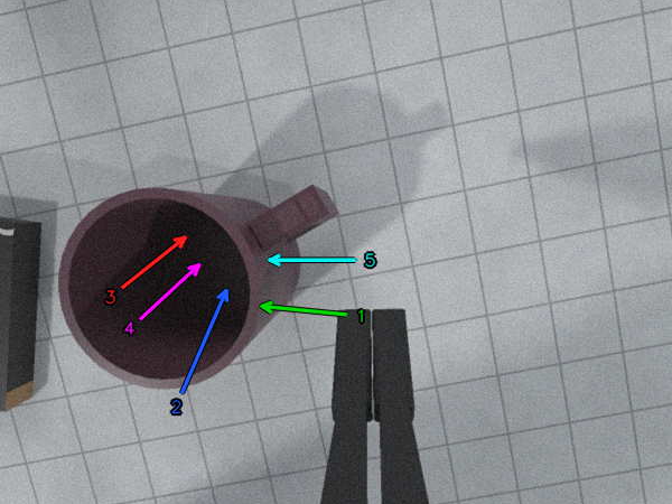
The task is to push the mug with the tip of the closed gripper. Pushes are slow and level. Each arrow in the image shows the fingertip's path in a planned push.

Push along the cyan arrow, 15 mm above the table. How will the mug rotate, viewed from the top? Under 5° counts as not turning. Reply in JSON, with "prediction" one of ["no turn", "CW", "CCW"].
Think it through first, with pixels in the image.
The push goes from (354, 259) to (270, 260).
In the image, it goes mostly left.
The center of mass is at (223, 264). Projected to the push's height, it's at (239, 259).
The push's line passes through the center of mass.
Pushing left, through the center of mass, slides it with almost no turn.
Answer: {"prediction": "no turn"}
